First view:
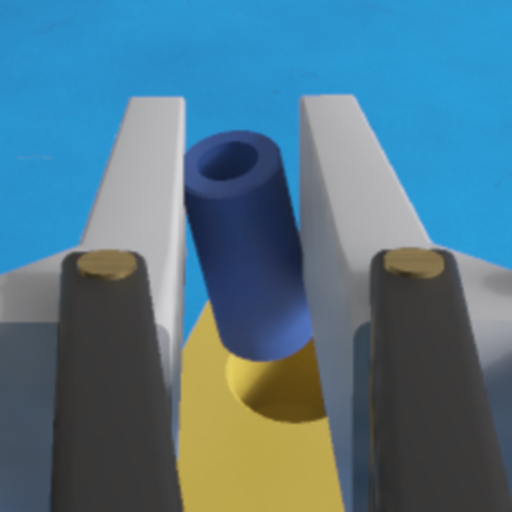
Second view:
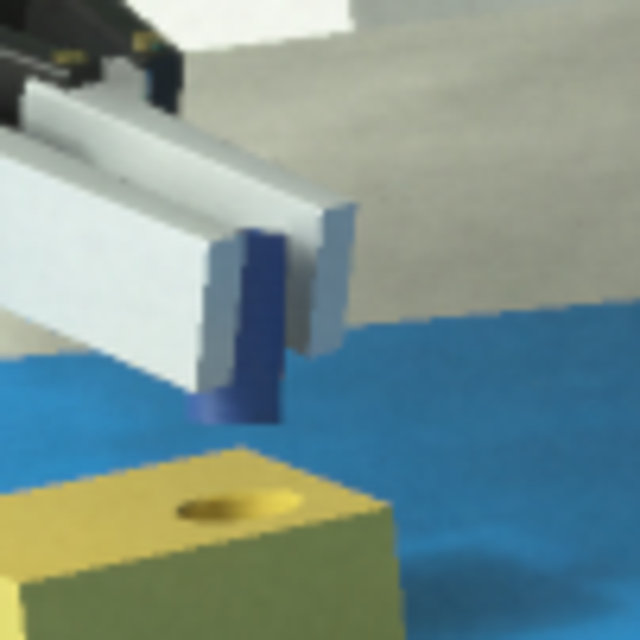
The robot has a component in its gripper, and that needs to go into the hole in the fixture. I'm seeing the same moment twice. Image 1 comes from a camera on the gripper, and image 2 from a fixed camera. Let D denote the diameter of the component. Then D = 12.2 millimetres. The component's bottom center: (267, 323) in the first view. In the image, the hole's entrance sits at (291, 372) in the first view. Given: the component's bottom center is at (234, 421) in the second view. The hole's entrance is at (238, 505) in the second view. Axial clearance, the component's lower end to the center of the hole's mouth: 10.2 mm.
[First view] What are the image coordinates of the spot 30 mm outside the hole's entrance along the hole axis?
(295, 176)
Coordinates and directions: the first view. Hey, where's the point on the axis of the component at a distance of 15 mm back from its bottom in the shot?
(243, 226)
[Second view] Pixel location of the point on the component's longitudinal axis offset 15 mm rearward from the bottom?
(238, 304)
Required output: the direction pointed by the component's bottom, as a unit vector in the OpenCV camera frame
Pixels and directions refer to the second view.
[-0.03, 1.00, 0.09]
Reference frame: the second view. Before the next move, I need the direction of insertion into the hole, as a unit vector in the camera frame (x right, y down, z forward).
[0.09, 0.97, 0.24]
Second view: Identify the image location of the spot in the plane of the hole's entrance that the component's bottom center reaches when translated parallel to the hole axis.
(242, 498)
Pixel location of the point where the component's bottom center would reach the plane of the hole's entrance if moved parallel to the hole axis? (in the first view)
(266, 387)
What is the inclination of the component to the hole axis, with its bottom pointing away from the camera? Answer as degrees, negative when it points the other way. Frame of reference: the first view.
1
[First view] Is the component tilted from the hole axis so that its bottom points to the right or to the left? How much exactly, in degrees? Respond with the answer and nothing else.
11° right
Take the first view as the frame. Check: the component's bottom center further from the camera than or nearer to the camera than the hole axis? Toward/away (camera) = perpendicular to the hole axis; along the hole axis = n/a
Nearer
